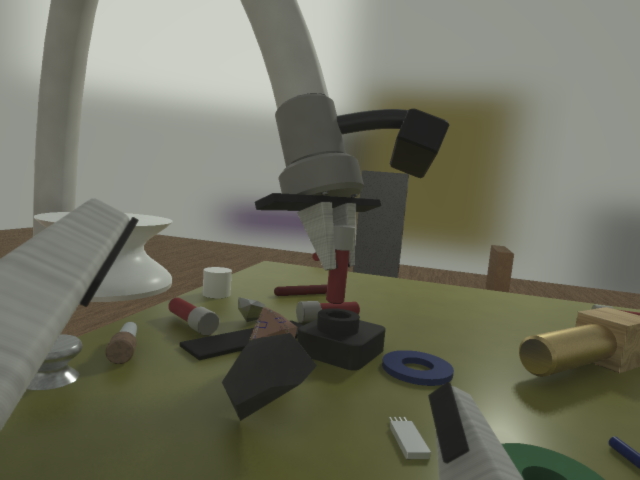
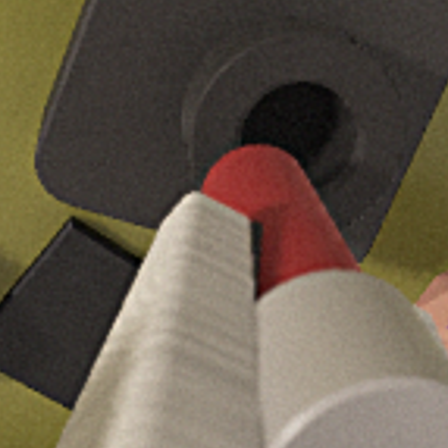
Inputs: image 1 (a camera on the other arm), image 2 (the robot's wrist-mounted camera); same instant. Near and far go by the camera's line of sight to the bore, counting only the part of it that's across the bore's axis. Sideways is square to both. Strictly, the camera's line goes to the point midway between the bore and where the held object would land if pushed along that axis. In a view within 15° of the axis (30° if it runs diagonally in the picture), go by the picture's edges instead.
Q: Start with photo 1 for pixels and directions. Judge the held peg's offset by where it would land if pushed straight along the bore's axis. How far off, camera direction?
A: 7.7 mm too far from the camera.
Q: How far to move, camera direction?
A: 7.7 mm toward the camera.
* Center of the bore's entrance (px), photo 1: (338, 314)
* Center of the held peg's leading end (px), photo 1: (335, 302)
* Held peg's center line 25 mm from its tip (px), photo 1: (338, 268)
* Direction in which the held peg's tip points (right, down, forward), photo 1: [-0.09, 0.99, 0.12]
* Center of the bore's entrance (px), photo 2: (301, 141)
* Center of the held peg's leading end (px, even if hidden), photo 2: (253, 191)
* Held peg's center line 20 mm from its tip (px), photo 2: (282, 262)
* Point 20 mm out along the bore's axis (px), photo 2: (338, 199)
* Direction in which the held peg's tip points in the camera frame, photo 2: [-0.23, -0.28, 0.93]
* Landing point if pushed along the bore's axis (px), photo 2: (245, 172)
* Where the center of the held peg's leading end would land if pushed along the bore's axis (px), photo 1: (334, 310)
